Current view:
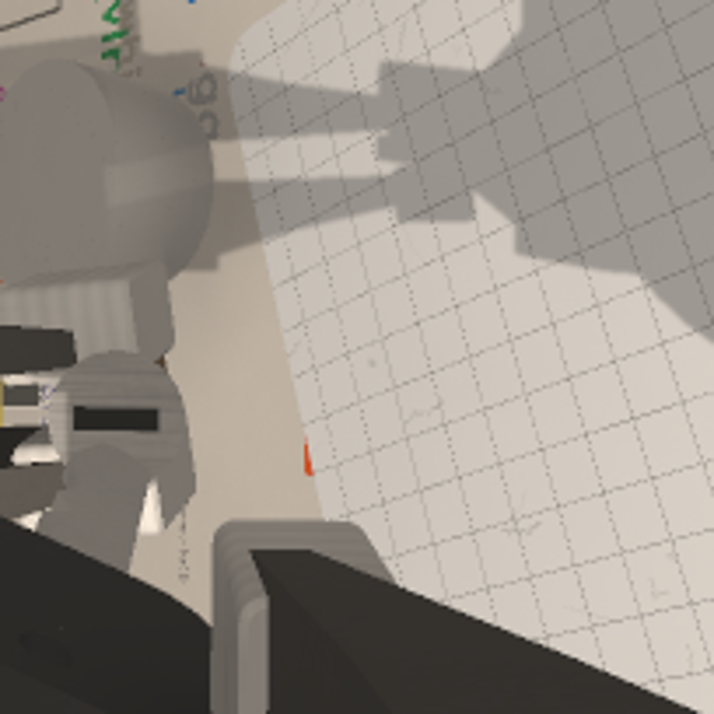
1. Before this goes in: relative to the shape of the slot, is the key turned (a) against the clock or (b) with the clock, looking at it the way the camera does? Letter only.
b
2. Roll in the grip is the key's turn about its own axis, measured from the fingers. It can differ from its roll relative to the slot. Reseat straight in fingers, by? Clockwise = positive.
-22°
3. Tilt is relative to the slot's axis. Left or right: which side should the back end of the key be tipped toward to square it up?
Right
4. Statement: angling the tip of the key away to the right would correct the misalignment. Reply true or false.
false
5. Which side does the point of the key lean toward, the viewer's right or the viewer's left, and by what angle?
The viewer's right, 5°
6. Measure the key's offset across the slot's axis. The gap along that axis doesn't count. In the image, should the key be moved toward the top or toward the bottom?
Top
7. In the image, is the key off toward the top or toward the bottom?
Bottom
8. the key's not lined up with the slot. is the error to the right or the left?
to the left
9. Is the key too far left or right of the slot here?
left
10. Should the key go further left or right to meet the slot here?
right
